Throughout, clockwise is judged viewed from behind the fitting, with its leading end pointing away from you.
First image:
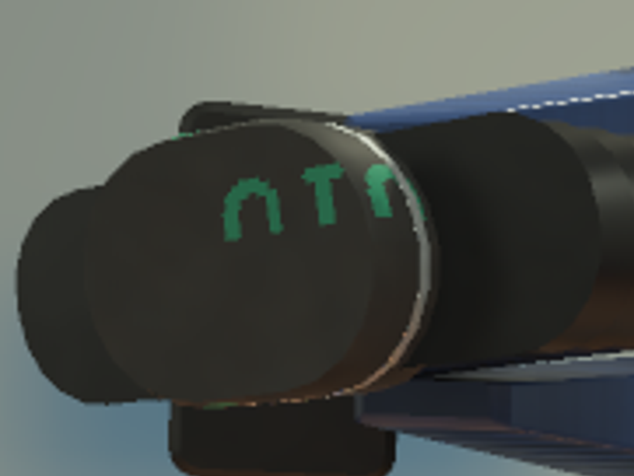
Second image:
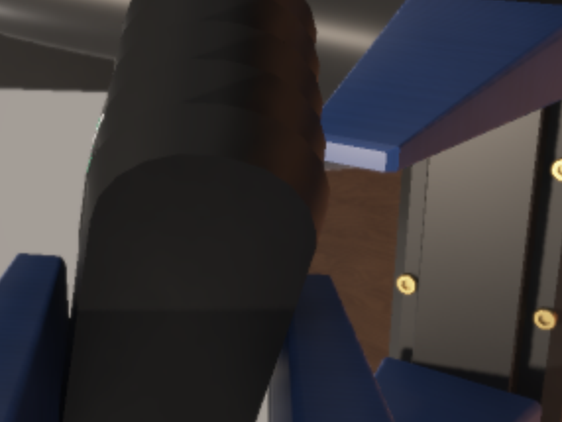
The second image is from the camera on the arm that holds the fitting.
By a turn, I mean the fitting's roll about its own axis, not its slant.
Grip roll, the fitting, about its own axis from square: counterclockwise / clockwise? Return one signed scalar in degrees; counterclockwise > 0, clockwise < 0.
-7
